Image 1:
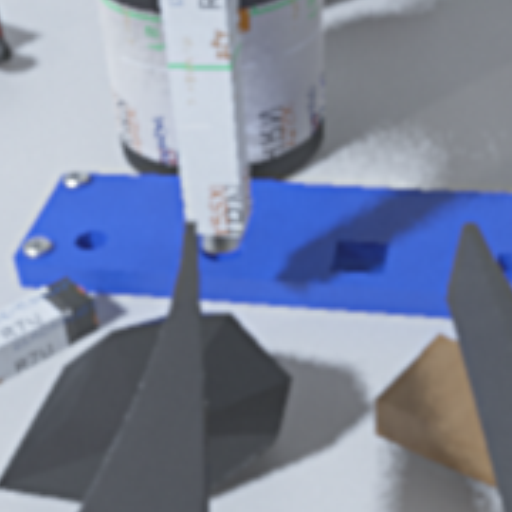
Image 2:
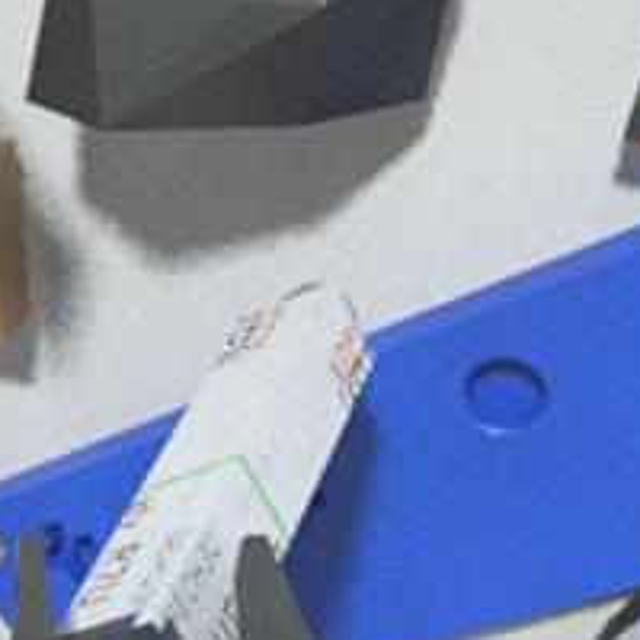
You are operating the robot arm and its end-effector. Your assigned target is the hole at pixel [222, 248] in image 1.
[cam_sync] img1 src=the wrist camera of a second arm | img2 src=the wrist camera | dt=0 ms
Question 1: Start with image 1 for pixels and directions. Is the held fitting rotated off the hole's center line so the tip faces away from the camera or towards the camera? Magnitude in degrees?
0°
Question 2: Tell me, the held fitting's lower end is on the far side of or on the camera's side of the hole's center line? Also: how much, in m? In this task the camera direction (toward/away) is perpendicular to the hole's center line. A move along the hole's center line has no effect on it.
camera's side, 0.0265 m
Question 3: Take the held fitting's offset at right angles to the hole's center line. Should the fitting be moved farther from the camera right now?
Yes
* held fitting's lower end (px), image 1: (222,241)
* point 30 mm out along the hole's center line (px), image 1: (211,139)
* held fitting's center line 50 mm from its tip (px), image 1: (201,13)
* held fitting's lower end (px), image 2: (318,317)
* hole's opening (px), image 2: (503,396)
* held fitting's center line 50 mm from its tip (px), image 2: (189,561)
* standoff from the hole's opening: 0.0207 m
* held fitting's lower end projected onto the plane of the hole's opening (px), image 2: (359,239)
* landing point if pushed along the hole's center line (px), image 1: (229,317)
